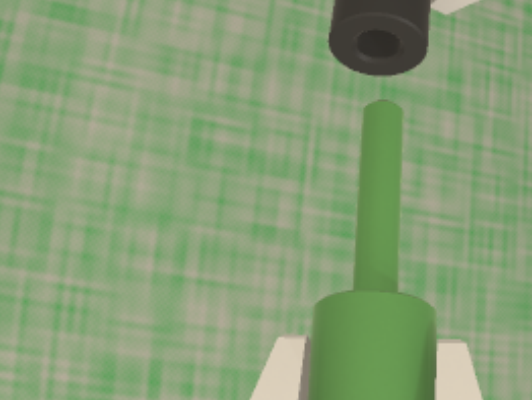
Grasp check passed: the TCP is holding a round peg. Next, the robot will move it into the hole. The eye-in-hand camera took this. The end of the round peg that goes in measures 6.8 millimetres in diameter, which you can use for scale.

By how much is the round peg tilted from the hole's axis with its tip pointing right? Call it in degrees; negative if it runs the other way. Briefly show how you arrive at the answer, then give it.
Tip at x=383, y=106
30 mm back along its center line: x=376, y=276
If it were straight, that would be at x=370, y=273
The difference has a component of 5.9 px right
At about 6.74 px/mm, that's 5.9 / 6.74 = 0.9 mm
Its back end leans asin(0.9 / 30) = 2° that way, so its tip points left
Final answer: -2

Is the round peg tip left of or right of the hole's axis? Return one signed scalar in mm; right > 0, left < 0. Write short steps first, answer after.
Tip at x=383, y=106, hole at x=377, y=47
Gap along the axis ≈ 11.2 mm
Pushed straight in, it lands at x=388, y=54
Its miss has a component of 11.1 px right
Scale that way ≈ 5.81 px/mm
Offset = 11.1 / 5.81 = 1.9 mm
Final answer: 1.9

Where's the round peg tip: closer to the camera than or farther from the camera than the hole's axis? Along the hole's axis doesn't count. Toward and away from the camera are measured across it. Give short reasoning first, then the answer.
Tip at x=383, y=106, hole at x=377, y=47
Gap along the axis ≈ 11.2 mm
Pushed straight in, it lands at x=388, y=54
Its miss has a component of 5.8 px farther from the camera
Scale that way ≈ 3.64 px/mm
Offset = 5.8 / 3.64 = 1.6 mm
Final answer: farther

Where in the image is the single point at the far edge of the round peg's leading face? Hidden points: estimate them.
x=382, y=114

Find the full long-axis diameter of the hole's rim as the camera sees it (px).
45

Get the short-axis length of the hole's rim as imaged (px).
29

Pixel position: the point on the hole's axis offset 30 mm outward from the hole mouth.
x=363, y=200

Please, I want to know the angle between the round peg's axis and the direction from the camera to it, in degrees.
57

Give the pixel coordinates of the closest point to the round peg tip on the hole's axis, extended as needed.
x=372, y=100
